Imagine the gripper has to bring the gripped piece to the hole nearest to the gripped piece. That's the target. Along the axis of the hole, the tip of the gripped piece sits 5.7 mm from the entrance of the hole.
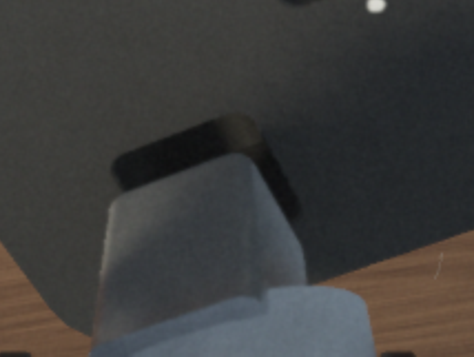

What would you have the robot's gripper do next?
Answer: It's lined up and straight, so push it straight in.
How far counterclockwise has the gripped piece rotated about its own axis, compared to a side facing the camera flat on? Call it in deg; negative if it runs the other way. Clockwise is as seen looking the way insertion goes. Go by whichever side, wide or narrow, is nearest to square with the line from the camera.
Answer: 25
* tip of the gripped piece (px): (207, 225)
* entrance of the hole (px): (208, 190)
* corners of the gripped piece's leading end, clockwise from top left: (109, 198), (243, 148), (302, 250), (174, 295)
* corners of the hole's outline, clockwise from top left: (106, 162), (245, 109), (306, 218), (173, 265)
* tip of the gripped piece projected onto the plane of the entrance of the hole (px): (207, 191)
